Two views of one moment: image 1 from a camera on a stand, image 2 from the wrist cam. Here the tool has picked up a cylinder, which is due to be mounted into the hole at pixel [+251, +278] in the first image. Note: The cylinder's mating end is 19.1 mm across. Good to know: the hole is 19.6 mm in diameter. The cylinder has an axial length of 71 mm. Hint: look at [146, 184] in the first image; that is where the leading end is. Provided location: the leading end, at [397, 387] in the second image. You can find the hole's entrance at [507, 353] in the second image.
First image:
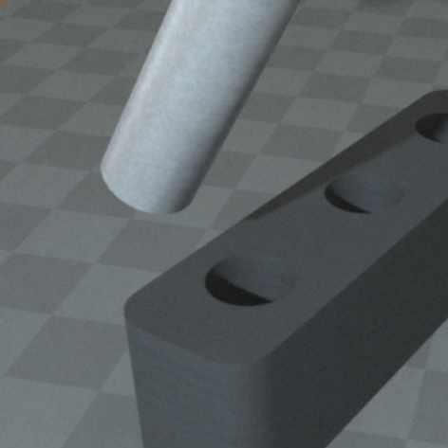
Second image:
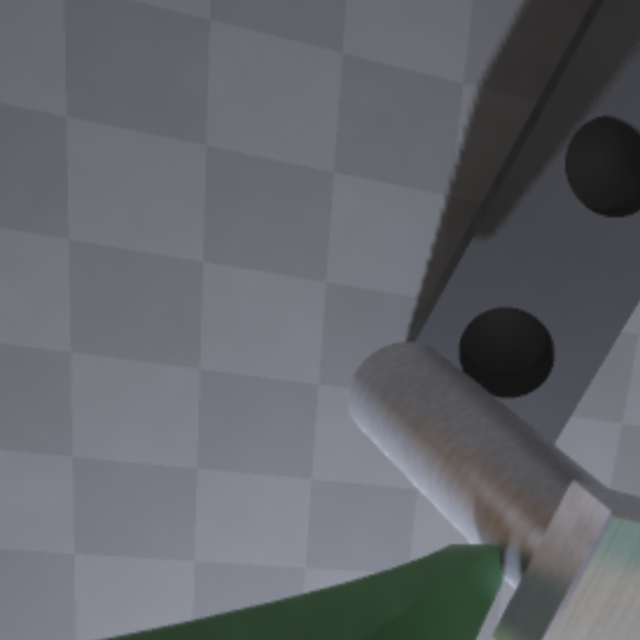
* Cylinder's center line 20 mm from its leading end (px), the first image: [180, 113]
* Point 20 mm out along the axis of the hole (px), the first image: [246, 197]
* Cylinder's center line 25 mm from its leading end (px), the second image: [464, 448]
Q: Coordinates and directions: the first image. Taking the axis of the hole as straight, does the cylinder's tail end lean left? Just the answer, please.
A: No
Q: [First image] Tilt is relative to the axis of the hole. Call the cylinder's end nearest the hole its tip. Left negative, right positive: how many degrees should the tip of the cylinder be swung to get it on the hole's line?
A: 24°
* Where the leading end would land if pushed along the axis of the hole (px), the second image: [406, 357]
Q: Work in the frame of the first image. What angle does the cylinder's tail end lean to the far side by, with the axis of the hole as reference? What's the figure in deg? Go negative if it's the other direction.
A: -17
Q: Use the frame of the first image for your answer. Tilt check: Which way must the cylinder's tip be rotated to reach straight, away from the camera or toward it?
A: The tip must be rotated 17° toward the camera.
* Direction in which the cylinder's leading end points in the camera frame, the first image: [-0.48, 0.64, 0.60]
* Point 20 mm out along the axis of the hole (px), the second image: [511, 378]
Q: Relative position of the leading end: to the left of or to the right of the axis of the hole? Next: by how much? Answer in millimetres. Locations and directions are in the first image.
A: 19.4 mm left
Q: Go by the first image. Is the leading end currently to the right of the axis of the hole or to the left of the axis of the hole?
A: Left
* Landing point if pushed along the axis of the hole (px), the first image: [157, 277]
